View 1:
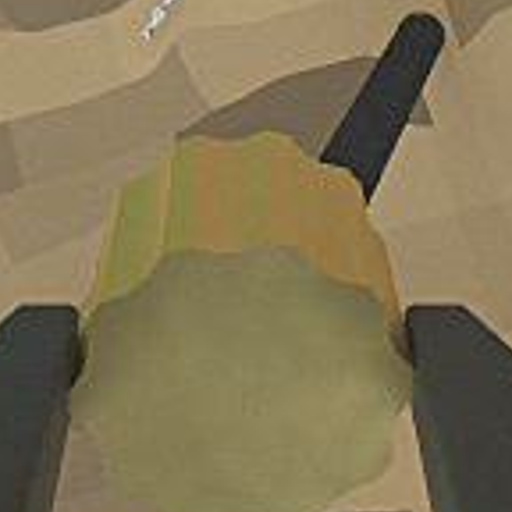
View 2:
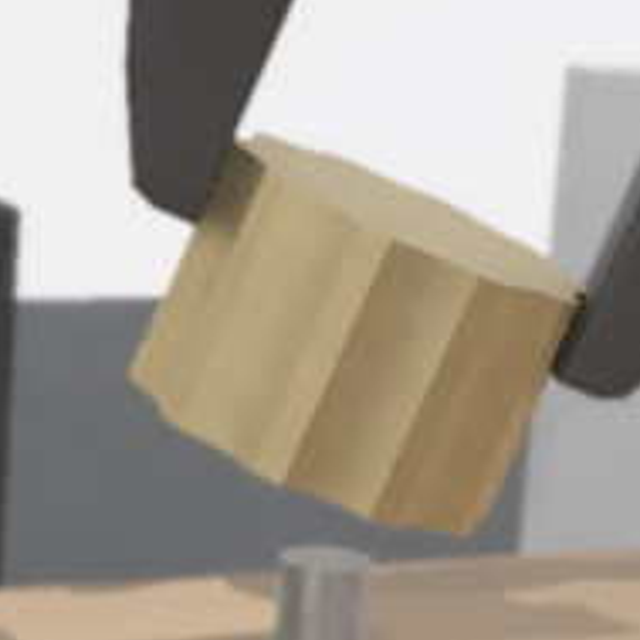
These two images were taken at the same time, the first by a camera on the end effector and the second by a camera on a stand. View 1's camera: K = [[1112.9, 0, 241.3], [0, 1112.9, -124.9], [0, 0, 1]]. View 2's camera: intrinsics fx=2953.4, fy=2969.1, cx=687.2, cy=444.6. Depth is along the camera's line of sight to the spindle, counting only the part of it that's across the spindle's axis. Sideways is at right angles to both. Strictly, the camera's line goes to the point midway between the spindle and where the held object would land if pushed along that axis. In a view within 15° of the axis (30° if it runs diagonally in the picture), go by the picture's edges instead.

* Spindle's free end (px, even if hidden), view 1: [274, 309]
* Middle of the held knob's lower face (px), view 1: [241, 260]
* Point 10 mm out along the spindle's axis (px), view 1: [250, 354]
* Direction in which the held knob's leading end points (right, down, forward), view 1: [0.00, -0.24, 0.97]
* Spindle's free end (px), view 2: [327, 558]
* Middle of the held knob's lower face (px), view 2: [309, 446]
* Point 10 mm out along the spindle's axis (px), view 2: [336, 451]
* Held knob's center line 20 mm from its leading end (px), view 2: [396, 254]
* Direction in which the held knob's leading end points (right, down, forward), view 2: [-0.42, 0.89, 0.18]
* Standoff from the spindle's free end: 7.7 mm
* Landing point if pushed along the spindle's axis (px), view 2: [303, 526]
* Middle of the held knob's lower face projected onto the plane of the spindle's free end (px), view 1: [260, 230]
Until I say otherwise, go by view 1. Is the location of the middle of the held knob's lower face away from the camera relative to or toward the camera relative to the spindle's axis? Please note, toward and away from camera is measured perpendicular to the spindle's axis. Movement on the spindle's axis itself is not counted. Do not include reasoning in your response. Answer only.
Toward
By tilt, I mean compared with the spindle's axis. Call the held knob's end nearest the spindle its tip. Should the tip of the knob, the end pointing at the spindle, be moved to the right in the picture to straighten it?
Yes
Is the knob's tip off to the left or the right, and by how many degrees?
The left, 17.8°
